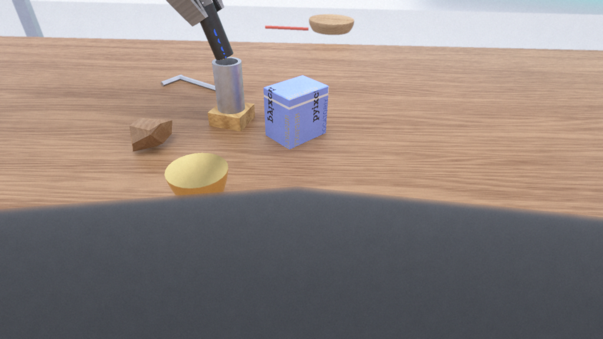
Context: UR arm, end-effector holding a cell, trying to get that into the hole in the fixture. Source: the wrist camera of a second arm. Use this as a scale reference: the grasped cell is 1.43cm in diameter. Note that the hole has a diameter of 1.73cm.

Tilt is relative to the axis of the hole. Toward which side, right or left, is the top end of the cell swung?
left

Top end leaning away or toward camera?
away
